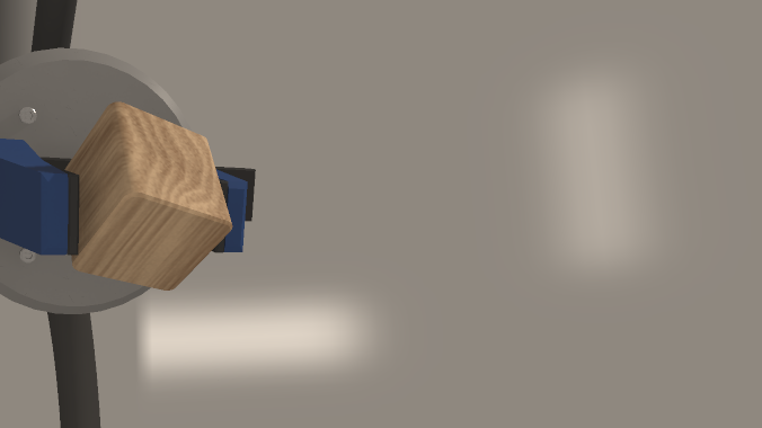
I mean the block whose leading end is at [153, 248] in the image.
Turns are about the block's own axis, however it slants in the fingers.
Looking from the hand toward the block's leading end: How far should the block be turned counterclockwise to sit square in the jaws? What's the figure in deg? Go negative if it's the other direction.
-17
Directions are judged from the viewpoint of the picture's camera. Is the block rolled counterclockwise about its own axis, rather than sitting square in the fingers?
no
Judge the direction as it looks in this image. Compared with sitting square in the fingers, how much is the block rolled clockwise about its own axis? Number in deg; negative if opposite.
17
